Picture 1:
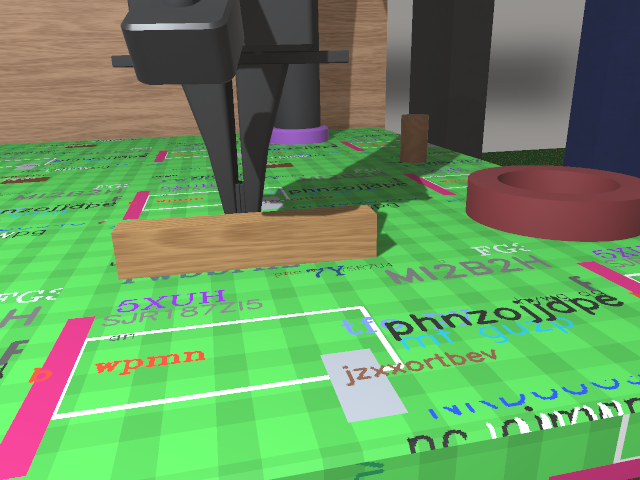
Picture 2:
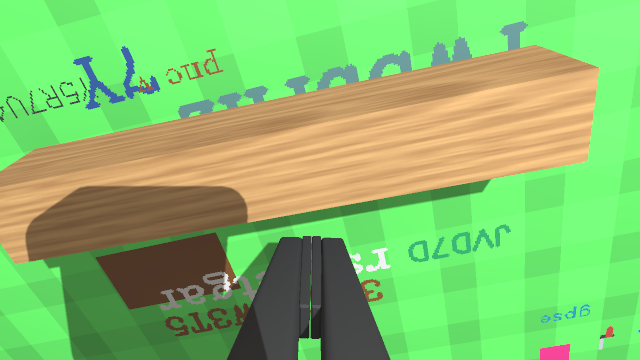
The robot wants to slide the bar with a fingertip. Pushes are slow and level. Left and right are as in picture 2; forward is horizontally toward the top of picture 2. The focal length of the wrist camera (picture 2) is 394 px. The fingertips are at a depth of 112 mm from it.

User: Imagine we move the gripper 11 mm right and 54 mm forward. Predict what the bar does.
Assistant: It slides, and turns counterclockwise by about 20° (seen from above).

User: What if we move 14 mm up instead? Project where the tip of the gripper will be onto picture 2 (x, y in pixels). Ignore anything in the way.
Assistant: (310, 286)
